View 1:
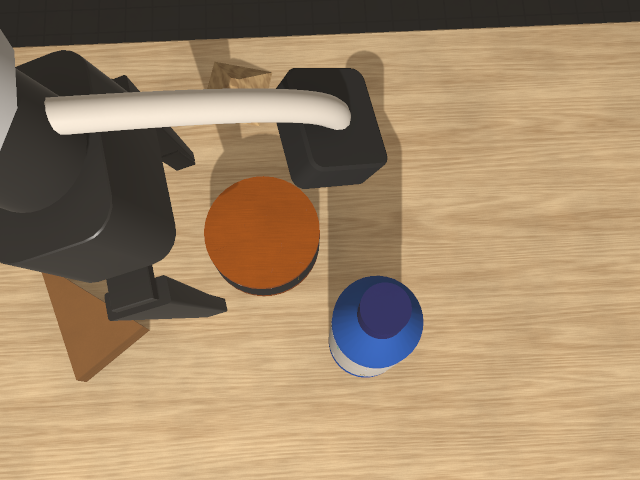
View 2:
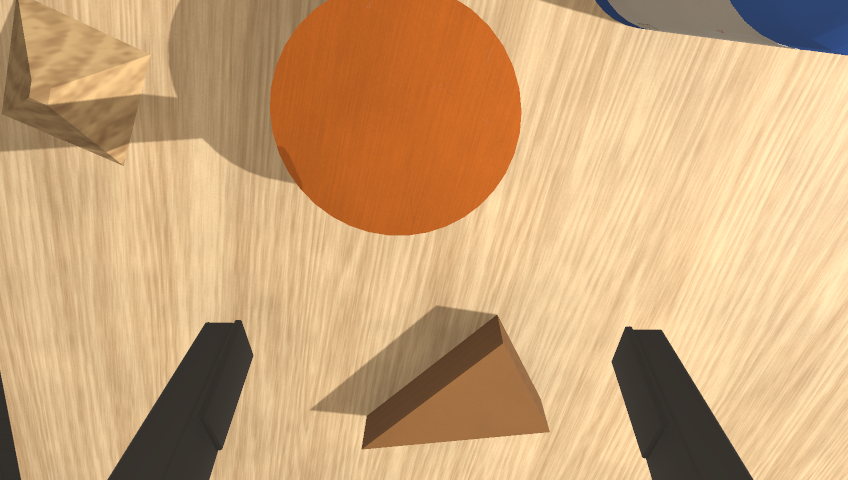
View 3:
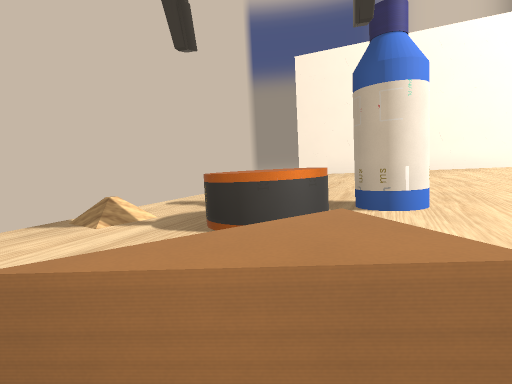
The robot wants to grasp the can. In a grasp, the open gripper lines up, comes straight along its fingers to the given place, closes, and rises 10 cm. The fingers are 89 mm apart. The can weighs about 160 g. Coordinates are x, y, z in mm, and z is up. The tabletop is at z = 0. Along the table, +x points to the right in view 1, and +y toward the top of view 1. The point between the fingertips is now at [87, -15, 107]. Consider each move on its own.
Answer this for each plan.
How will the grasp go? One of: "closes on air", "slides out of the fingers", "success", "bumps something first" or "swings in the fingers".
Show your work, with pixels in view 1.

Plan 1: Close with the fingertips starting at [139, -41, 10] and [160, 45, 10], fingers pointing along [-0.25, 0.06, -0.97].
Open fingertips: [288, 301] and [316, 192]
Their height above the table: 10 mm
Way in: a finger hits the bottle at [363, 294].
Answer: bumps something first

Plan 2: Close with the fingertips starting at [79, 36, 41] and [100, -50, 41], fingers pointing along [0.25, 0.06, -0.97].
Open fingertips: [206, 190] and [231, 306]
Their height above the table: 41 mm
Way in: clear.
Between the pads: nothing. They close 4 mm short of it.
Answer: closes on air
